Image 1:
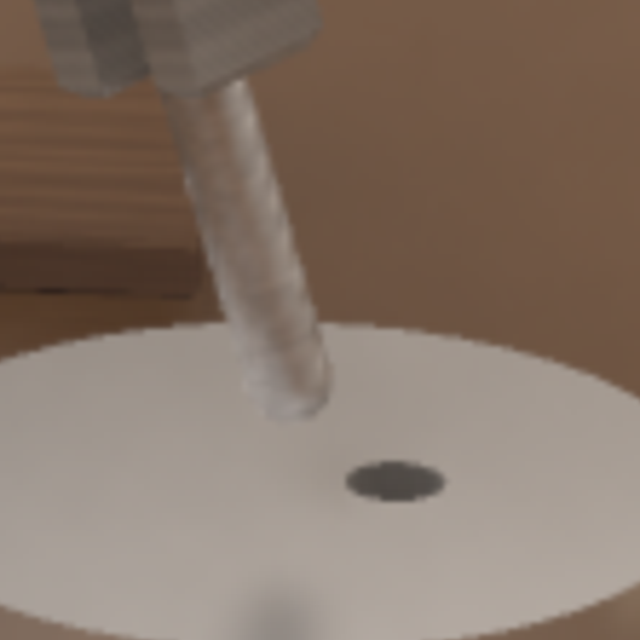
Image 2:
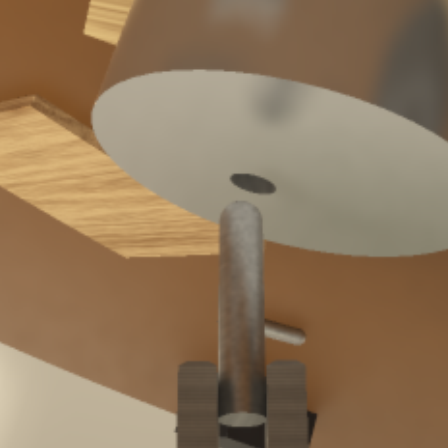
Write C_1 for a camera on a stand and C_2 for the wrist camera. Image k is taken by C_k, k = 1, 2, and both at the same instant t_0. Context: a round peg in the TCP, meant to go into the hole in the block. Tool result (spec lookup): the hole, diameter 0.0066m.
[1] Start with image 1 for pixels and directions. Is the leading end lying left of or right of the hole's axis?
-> Left
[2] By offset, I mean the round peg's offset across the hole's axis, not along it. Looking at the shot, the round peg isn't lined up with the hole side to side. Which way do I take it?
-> Right
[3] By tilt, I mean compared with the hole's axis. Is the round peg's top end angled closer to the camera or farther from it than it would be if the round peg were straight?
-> It's angled farther from the camera.
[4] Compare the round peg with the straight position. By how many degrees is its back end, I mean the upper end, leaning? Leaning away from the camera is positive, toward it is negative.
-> +5.4°
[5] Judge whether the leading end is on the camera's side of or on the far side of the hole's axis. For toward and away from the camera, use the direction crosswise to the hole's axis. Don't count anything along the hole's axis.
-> Camera's side
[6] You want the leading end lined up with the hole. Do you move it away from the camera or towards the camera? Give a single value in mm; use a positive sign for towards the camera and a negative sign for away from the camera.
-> -5.5
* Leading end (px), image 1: (301, 420)
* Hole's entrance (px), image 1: (395, 481)
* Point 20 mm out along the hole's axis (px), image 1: (402, 186)
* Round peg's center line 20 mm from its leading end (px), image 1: (213, 121)
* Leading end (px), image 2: (240, 203)
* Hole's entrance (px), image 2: (253, 183)
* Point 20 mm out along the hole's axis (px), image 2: (214, 319)
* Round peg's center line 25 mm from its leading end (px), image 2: (242, 387)
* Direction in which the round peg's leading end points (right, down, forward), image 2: [0.00, -0.73, 0.69]
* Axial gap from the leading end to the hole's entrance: 6.3 mm
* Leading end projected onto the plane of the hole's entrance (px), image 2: (253, 160)
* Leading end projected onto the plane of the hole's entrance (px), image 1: (299, 512)
